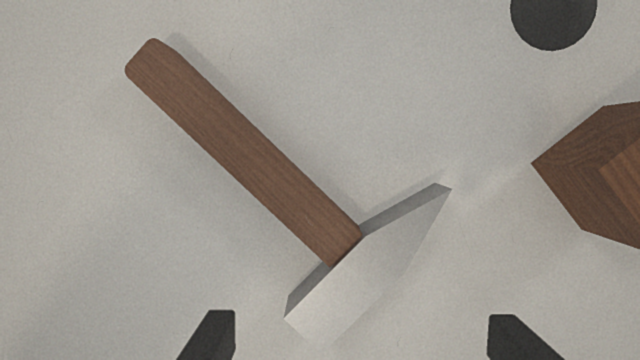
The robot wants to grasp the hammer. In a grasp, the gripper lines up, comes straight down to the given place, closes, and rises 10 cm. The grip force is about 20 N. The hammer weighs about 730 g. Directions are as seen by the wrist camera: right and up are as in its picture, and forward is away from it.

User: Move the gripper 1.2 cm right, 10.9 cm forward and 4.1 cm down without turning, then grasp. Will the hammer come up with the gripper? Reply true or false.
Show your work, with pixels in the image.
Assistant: Open fingertips: [294, 322] and [425, 324]
Their height above the table: 0.5 cm
Way in: clear.
The fingers overlap it by 2.5 cm from their tips.
They meet a corner or a slope.
That's too steep for friction to hold.
Answer: false
